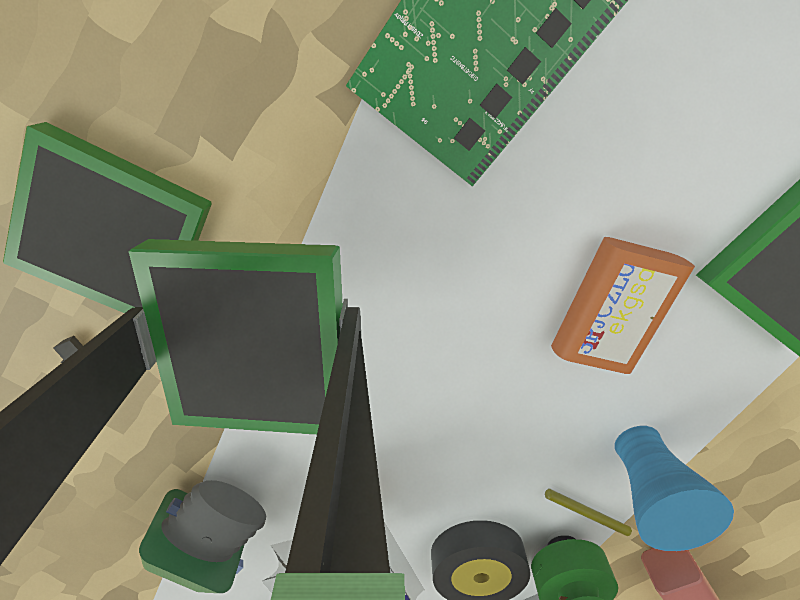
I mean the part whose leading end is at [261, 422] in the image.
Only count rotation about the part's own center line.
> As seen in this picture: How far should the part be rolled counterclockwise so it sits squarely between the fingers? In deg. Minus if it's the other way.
6
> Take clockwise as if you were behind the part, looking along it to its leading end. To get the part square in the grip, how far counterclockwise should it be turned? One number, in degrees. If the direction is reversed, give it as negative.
6
